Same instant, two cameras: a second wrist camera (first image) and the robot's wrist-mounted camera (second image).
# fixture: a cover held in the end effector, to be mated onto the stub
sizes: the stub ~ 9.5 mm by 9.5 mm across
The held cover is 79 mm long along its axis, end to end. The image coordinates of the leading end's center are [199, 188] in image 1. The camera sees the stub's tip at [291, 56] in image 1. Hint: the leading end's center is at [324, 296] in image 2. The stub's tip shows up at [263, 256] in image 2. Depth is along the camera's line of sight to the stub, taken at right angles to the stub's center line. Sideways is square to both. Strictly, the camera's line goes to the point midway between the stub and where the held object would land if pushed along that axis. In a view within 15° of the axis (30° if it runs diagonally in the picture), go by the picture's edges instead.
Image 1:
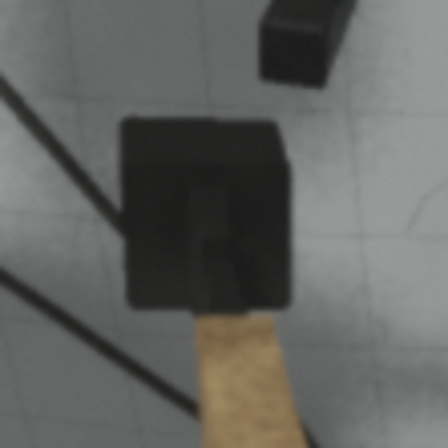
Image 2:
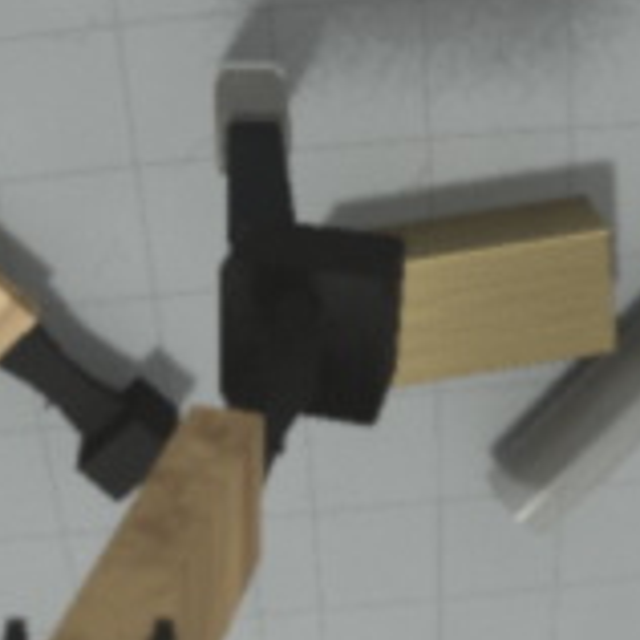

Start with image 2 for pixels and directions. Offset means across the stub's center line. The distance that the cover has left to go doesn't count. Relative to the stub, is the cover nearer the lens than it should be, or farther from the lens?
Nearer

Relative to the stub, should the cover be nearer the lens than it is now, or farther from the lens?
Farther

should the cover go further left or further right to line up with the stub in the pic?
further left

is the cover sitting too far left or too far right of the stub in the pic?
too far right

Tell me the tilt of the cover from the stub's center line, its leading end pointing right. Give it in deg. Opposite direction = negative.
+18

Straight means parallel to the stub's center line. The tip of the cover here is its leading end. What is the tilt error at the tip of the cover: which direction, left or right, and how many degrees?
Right, 18°

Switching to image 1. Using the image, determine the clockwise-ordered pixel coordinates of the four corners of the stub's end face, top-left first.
[264, 25], [321, 33], [319, 86], [262, 79]

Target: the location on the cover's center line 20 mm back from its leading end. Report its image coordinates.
[214, 278]

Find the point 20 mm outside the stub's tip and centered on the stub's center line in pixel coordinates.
[262, 121]

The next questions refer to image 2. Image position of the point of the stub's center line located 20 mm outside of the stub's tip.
[269, 321]

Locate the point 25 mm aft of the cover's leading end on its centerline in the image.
[269, 404]

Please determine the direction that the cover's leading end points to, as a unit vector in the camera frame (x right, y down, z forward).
[0.30, -0.53, 0.79]

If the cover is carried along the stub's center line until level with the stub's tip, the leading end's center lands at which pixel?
[309, 212]

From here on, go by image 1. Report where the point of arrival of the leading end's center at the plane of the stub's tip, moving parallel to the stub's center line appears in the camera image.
[245, 95]

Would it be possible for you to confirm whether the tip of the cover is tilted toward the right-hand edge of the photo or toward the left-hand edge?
It is tilted toward the left-hand edge.

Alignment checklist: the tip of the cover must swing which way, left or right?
right

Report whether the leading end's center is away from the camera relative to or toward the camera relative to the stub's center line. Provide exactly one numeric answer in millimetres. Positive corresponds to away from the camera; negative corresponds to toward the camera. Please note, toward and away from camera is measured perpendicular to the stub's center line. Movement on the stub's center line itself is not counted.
+8.5

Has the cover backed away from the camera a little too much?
Yes
